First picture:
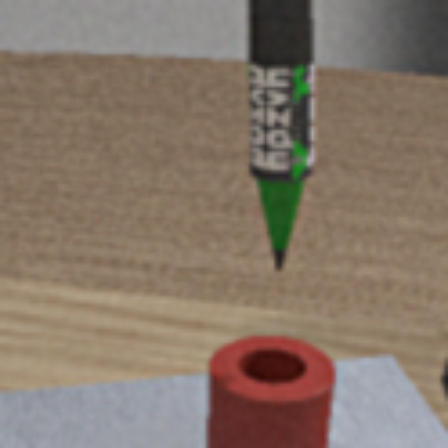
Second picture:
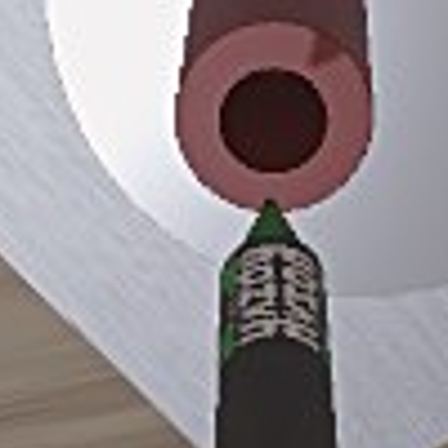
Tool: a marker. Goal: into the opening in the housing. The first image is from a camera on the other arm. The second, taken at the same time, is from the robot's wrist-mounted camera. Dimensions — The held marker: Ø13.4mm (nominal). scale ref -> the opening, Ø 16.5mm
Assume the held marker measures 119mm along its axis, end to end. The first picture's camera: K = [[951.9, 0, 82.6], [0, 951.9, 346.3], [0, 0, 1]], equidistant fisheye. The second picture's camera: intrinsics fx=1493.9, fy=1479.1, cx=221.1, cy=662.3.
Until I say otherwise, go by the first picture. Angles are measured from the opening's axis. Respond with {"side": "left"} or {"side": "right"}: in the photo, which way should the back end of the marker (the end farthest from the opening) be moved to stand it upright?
{"side": "right"}
